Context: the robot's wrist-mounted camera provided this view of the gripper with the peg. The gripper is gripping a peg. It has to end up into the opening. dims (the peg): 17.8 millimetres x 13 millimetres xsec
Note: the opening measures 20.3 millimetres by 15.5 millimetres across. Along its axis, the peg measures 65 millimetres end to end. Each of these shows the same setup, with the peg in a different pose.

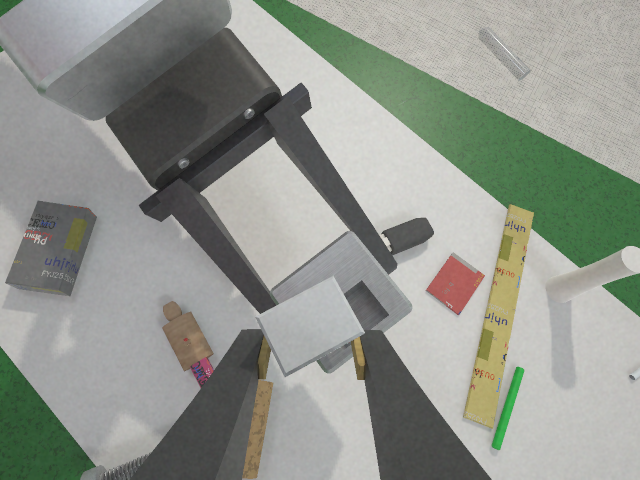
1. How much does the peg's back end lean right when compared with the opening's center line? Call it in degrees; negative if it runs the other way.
7
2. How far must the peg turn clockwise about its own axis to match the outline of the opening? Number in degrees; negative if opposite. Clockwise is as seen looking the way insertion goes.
-9
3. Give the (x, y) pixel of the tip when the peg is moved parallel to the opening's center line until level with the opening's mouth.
[312, 340]

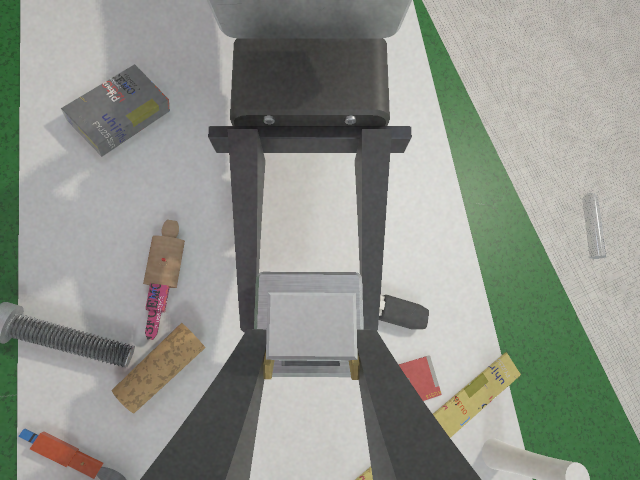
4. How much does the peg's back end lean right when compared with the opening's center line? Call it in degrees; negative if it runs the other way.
0
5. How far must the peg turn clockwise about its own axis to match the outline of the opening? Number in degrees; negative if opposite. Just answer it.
0
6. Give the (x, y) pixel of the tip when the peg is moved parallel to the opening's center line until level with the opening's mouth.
[311, 341]

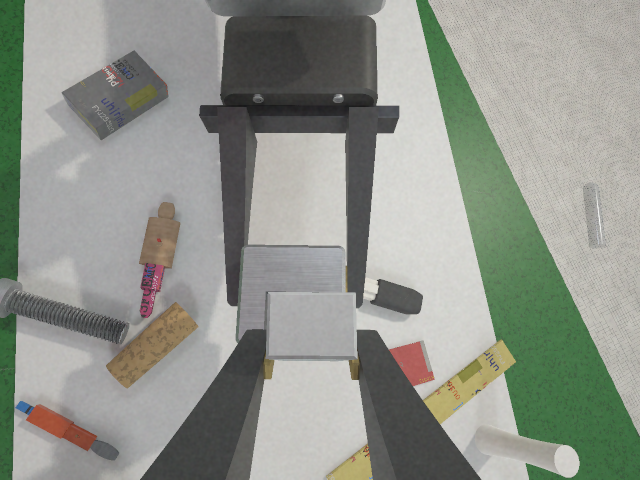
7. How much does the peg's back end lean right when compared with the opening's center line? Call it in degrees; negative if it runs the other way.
1
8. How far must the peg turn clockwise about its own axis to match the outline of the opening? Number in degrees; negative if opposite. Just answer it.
1
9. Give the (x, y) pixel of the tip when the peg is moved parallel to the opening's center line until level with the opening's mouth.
[311, 341]

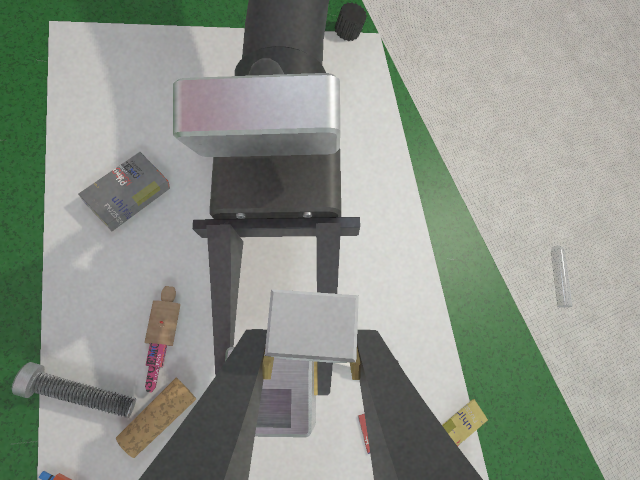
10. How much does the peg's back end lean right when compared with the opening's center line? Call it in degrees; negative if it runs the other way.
3
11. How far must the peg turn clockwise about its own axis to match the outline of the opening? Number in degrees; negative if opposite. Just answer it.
-4
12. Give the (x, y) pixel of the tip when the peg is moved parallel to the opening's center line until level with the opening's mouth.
[317, 351]
